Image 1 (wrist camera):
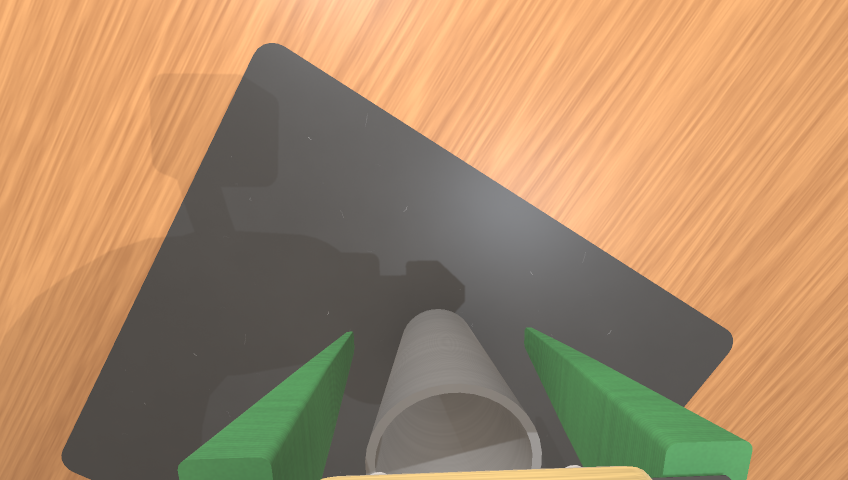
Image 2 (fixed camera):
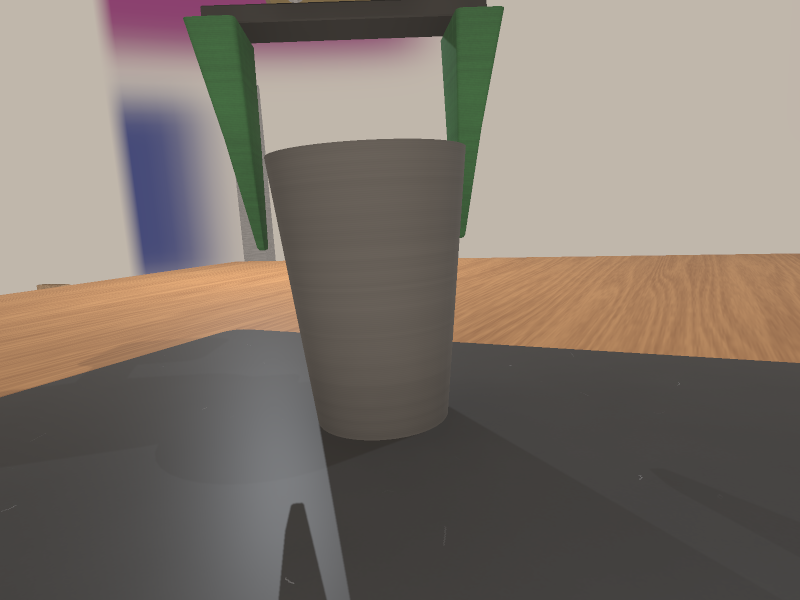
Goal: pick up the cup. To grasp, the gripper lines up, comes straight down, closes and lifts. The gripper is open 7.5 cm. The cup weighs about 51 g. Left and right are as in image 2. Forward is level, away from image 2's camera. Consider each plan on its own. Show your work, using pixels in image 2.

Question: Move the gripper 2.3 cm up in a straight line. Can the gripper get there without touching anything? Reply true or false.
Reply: Path of the gripper's tip: [362, 243] to [358, 183]
Height above the table: 5.8 cm to 8.1 cm
Nothing is in the way.
Answer: true

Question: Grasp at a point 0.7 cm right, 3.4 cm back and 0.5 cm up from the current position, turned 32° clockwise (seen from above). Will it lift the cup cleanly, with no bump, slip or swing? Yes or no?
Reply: Open fingertips: [288, 237] and [485, 229]
Their height above the table: 6.3 cm
Way in: clear.
The fingers overlap it by 2.6 cm from their tips.
Width at the pads: 6.4 cm
Once gripped, the pads press on it head-on.
Weight: about 51 g
Center of mass: [375, 292], 0.0 cm horizontally from the middle of where it's gripped
The pads can hold that.
Answer: Yes
